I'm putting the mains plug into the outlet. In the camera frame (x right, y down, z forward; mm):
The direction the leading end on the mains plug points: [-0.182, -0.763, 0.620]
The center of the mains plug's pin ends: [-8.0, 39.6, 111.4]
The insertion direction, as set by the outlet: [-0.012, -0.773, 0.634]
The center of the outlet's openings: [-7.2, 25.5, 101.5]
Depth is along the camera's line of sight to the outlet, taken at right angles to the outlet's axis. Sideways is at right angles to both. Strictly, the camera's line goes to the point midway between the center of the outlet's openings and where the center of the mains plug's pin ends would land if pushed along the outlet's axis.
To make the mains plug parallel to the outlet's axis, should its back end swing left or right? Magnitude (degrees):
10 degrees left

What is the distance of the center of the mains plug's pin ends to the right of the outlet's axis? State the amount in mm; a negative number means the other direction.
0

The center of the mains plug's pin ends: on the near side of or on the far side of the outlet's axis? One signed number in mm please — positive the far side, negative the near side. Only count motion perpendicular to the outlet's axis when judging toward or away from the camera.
+17
